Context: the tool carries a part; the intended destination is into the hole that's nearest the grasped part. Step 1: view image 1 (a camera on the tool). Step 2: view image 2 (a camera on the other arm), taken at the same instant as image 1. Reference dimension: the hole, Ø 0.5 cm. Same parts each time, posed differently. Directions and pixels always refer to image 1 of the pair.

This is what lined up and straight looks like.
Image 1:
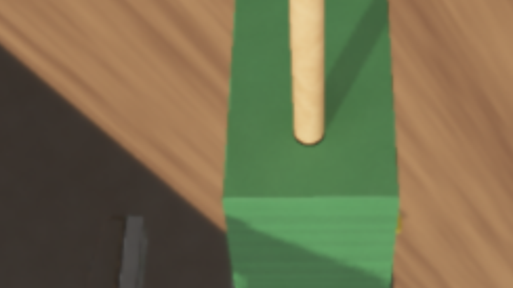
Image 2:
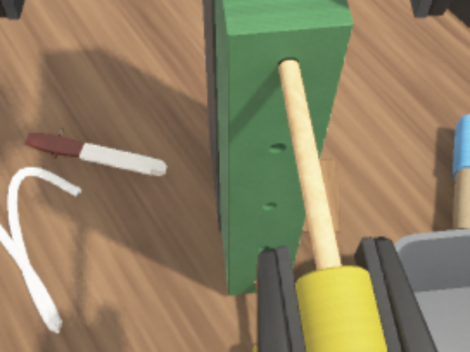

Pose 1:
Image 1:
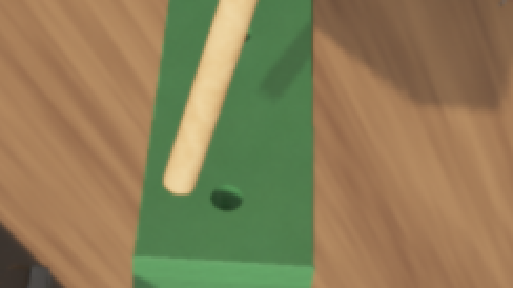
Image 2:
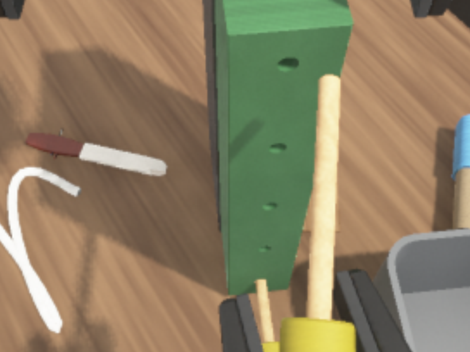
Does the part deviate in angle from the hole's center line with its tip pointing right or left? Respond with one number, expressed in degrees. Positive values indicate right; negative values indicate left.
-12.1
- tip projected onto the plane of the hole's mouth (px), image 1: x=176, y=220
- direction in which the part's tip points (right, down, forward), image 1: [-0.32, 0.79, 0.52]
